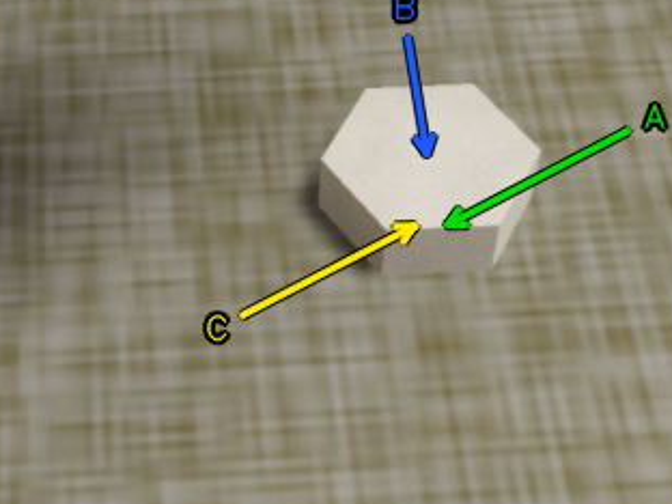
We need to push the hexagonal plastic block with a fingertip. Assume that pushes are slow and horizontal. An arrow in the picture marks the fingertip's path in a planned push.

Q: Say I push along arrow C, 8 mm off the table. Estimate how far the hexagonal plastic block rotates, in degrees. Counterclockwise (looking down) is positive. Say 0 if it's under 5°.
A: 15
